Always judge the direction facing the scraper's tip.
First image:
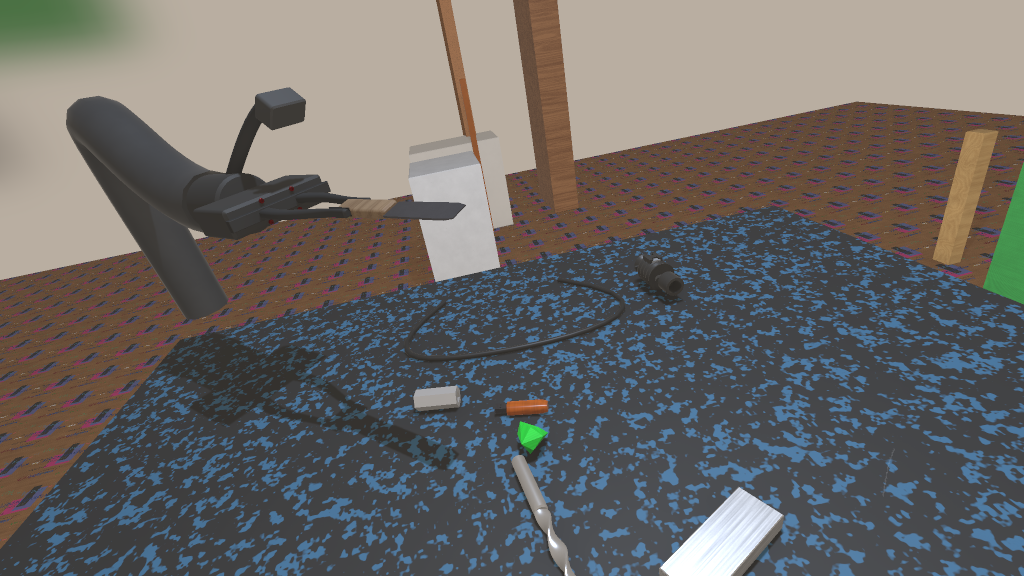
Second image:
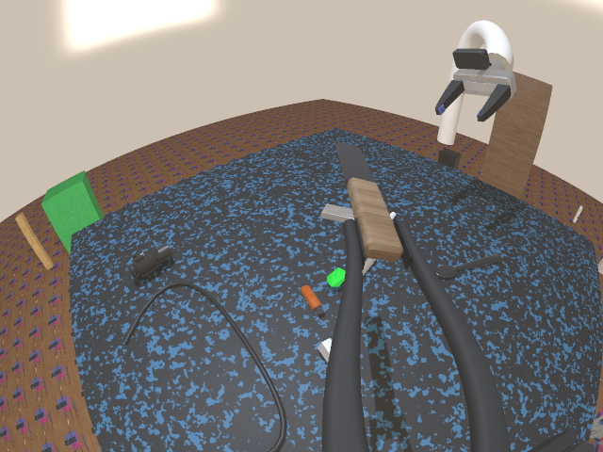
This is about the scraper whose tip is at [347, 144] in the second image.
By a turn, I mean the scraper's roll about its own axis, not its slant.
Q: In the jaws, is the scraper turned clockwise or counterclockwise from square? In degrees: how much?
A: counterclockwise, 12 degrees
